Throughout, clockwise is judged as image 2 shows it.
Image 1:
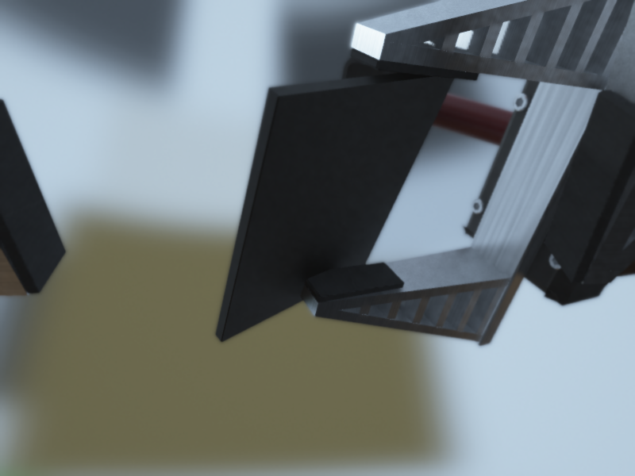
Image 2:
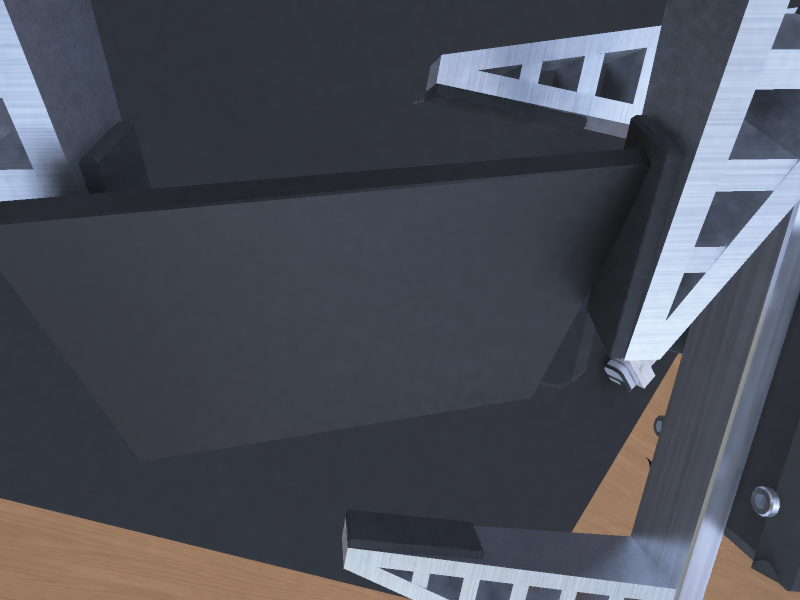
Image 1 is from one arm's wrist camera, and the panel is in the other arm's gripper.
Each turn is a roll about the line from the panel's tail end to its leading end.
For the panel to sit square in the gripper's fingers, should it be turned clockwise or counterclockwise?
Clockwise
